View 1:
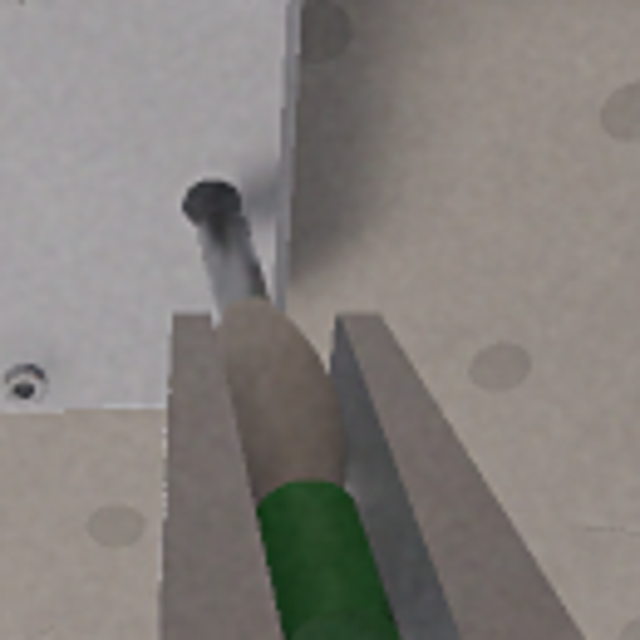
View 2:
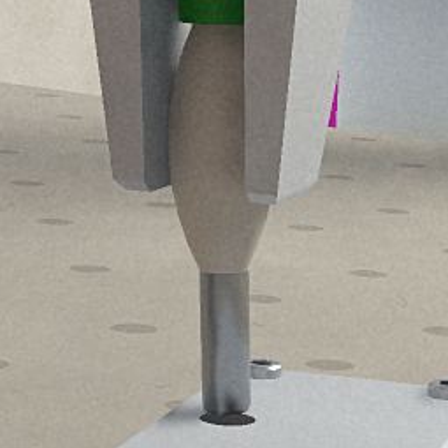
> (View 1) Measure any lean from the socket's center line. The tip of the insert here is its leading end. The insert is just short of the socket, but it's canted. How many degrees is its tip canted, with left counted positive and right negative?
+3°

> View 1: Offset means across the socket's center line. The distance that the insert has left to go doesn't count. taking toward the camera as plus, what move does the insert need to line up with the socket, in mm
+2.9 mm

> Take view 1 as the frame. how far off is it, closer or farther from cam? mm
farther, 2.9 mm
